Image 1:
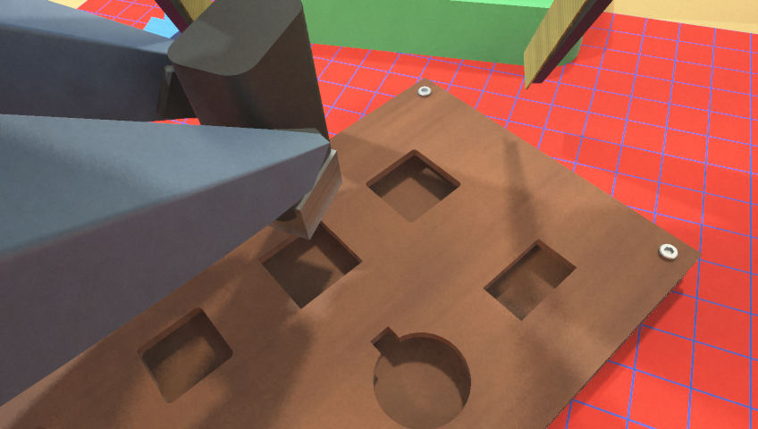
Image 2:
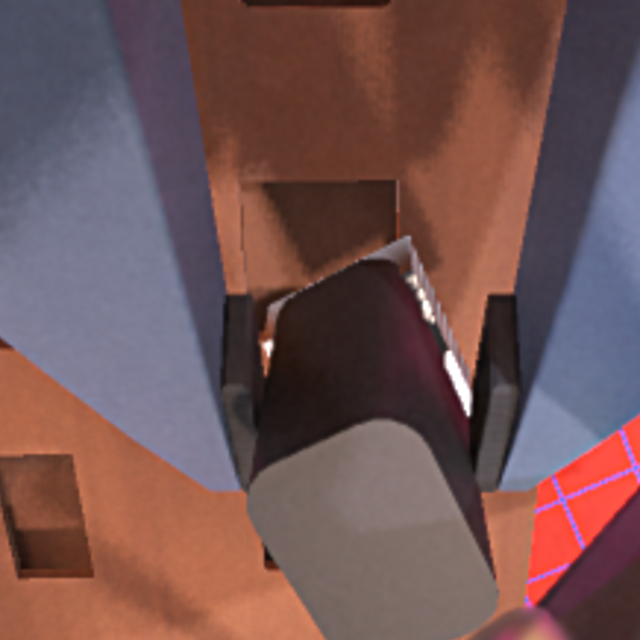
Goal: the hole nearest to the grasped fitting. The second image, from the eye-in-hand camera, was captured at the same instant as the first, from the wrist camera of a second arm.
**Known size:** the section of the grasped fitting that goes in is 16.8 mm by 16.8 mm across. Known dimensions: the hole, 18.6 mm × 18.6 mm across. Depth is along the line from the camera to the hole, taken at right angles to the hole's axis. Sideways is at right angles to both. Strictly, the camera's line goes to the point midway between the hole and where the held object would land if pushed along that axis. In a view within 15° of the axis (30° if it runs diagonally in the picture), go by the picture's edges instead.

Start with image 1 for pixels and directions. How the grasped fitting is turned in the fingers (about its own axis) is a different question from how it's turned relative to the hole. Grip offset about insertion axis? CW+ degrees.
-26°
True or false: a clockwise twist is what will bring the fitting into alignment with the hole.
True
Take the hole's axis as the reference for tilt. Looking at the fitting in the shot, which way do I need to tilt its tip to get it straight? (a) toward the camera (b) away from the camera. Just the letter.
a
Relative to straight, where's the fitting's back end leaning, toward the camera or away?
It's leaning toward the camera.
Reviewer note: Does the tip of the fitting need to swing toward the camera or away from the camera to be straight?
The tip needs to swing 2° toward the camera.
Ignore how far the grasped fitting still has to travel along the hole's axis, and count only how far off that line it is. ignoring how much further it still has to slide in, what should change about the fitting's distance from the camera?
make it closer
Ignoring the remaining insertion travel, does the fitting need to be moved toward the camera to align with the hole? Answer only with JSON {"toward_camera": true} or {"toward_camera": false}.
{"toward_camera": true}
